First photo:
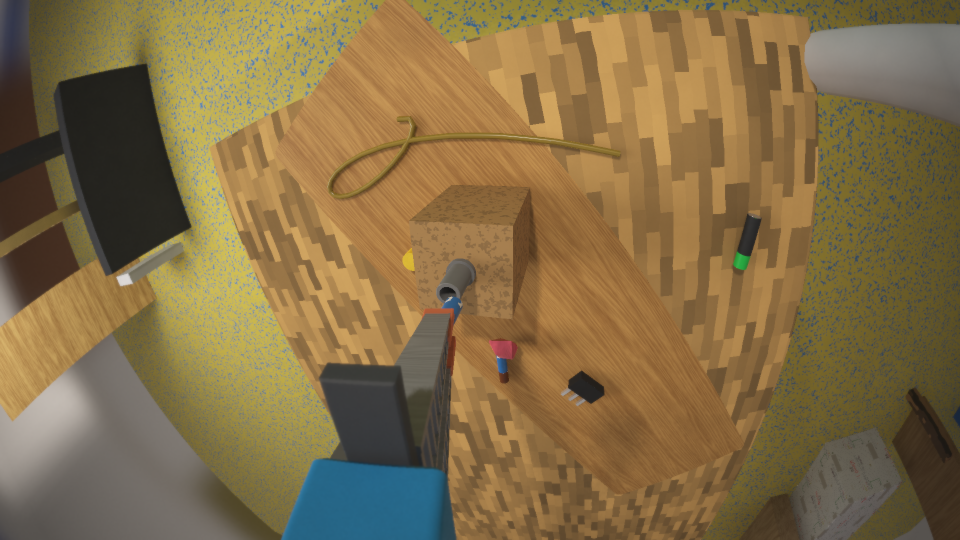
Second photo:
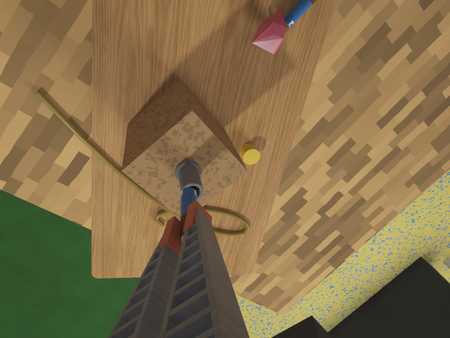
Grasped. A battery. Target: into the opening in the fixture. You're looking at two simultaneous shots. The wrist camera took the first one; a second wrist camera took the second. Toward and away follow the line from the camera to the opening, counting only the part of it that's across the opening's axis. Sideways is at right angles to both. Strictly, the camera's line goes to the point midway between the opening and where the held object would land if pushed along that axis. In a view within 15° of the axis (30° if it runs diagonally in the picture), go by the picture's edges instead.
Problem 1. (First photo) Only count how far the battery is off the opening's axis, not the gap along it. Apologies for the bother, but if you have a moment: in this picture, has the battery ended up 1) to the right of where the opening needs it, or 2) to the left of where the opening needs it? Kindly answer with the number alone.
1
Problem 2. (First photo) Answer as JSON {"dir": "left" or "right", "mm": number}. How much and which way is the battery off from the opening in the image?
{"dir": "right", "mm": 6}
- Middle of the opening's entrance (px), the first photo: [447, 294]
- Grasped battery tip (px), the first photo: [454, 304]
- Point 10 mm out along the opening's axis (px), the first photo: [442, 303]
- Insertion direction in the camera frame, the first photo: [0.23, -0.46, 0.86]
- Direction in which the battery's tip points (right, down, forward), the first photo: [0.19, -0.38, 0.91]
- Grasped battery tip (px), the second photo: [188, 193]
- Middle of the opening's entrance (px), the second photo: [192, 192]
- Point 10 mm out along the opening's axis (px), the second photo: [194, 200]
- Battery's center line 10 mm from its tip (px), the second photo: [188, 202]
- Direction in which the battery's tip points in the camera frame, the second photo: [-0.11, -0.51, 0.85]
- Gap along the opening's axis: 9 mm
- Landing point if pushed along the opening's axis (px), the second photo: [187, 186]
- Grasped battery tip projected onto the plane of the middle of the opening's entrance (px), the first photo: [458, 296]
